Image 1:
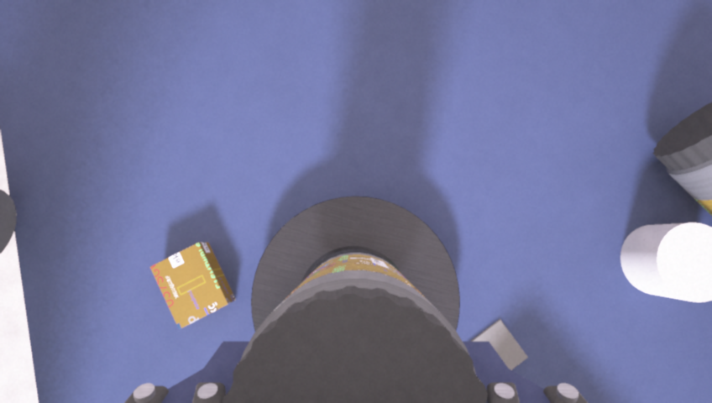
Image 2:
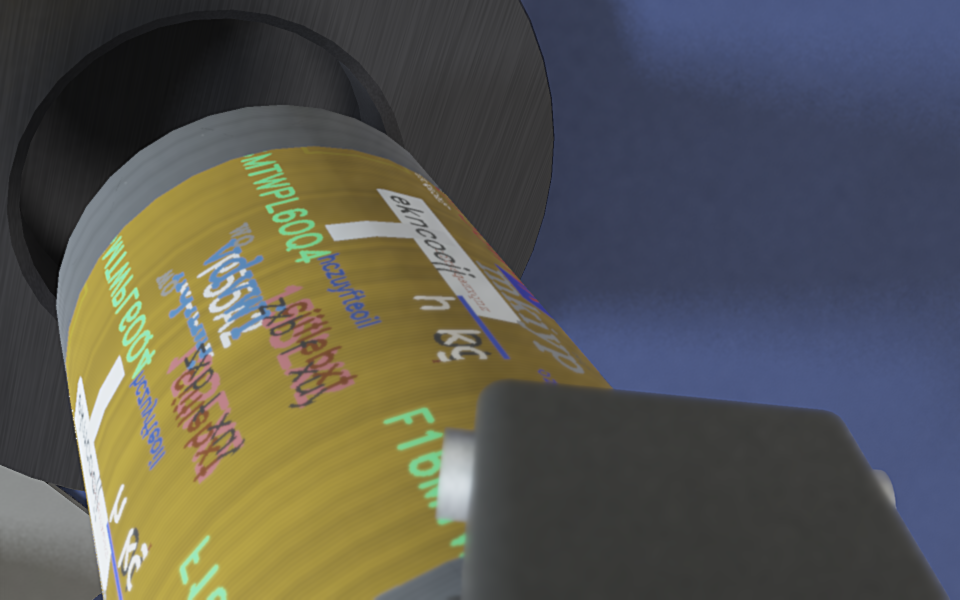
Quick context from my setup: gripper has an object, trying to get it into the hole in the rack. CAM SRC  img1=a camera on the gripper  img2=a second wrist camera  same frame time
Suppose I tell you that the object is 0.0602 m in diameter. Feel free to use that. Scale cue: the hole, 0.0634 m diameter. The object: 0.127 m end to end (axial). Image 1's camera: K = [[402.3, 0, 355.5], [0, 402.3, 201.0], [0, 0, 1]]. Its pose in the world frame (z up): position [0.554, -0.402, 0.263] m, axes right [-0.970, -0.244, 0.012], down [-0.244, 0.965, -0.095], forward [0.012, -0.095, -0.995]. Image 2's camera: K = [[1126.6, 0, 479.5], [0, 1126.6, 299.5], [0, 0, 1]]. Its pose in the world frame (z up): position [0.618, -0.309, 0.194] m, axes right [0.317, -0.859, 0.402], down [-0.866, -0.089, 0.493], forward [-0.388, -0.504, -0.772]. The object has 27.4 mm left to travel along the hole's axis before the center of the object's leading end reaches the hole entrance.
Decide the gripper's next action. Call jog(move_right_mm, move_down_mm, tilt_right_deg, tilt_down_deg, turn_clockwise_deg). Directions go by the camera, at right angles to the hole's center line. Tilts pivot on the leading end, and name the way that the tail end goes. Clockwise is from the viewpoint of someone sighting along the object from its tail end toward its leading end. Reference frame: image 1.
jog(-1.1, 0.6, 1, -1, 0)
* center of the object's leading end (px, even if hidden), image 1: (356, 310)
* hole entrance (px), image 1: (353, 303)
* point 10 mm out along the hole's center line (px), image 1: (353, 306)
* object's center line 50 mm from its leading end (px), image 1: (356, 335)
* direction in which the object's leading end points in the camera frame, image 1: [0.00, 0.07, 1.00]
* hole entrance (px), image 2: (221, 205)
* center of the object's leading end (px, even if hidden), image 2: (266, 288)
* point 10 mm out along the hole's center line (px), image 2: (234, 231)
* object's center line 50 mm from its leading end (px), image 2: (364, 493)
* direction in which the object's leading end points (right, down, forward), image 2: [-0.38, -0.49, 0.79]
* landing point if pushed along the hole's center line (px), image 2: (225, 211)
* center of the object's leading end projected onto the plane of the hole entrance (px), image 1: (355, 302)

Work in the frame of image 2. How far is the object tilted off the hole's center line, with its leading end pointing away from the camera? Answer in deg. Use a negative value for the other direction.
+1.2

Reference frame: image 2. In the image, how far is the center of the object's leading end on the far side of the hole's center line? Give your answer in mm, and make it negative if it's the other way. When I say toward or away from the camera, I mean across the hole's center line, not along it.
+1.2

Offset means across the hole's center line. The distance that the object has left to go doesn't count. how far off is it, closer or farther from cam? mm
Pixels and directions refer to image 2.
farther, 1.2 mm
